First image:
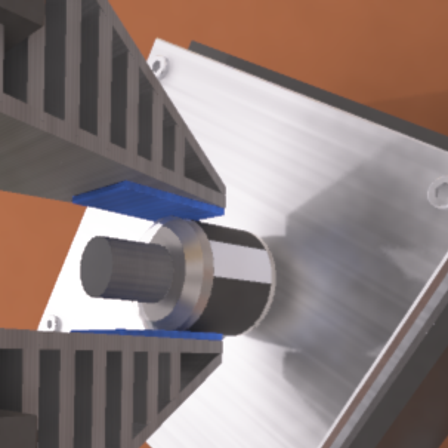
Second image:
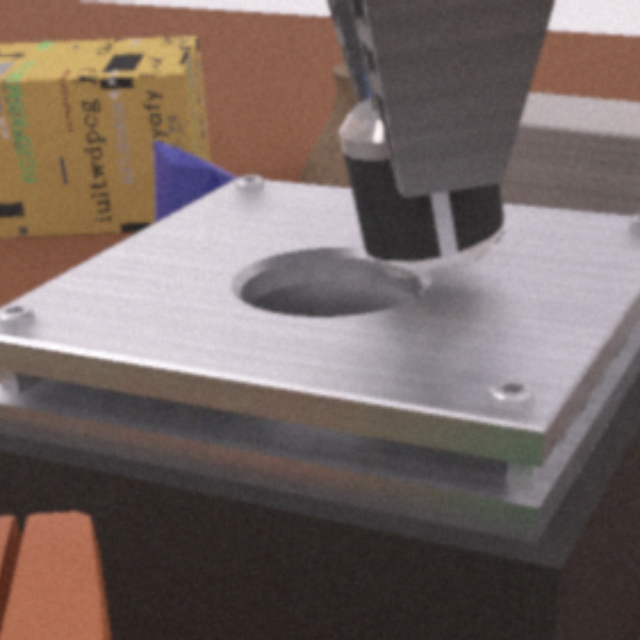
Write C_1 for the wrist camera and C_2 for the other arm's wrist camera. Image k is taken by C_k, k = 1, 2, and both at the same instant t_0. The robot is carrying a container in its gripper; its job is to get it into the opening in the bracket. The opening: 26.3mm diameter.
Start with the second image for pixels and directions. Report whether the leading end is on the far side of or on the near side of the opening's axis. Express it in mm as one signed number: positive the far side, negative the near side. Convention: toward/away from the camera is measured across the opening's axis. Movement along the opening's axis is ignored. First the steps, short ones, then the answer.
The second image: leading end at (437, 254), opening at (331, 279)
The first image: leading end at (242, 284), opening at (186, 290)
Let g be the gap along the axis, d the offset away from the second image's camera, and s the offset to the right in the second image
s ≈ 15.3 mm
In the second image it looks 2.9 mm out along the axis: 0.94 g + 0.34 d - 0.02 s = 2.9
In the first image it looks -2.6 mm across the axis (down is positive): -1.0 d - 0.02 s = -2.6
Solving: g = 2.6 mm, d = 2.3 mm
=> 2.3

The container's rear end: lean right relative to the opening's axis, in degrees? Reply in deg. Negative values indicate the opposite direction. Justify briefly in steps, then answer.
Leading end at (437, 254)
10 mm back along its center line: (425, 185)
If it were straight, that would be at (438, 182)
The difference has a component of 13.6 px left
At about 7.26 px/mm, that's 13.6 / 7.26 = 1.9 mm
Its rear end leans asin(1.9 / 10) = 11° that way, so its leading end points right
=> -11

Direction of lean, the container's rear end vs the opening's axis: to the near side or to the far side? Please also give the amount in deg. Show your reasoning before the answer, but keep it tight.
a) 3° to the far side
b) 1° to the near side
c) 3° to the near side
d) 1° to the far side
If it were straight, the container would be seen about 71° from end-on
It's seen about 70° from end-on
Its rear end leans 71 - 70 = 1° to the near side, so its leading end points to the far side
=> b

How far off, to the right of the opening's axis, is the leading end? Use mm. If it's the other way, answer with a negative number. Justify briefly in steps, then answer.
Leading end at (437, 254), opening at (331, 279)
Gap along the axis ≈ 2.5 mm
Pushed straight in, it lands at (437, 271)
Its miss has a component of 106.4 px right
Scale that way ≈ 6.96 px/mm
Offset = 106.4 / 6.96 = 15.3 mm
=> 15.3
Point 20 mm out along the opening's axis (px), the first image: (121, 280)
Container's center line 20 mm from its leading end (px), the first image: (160, 274)
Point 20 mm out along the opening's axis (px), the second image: (325, 133)
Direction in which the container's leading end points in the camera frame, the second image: [0.22, 0.78, 0.59]
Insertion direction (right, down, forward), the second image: [0.03, 0.81, 0.58]
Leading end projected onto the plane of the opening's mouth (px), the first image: (249, 286)
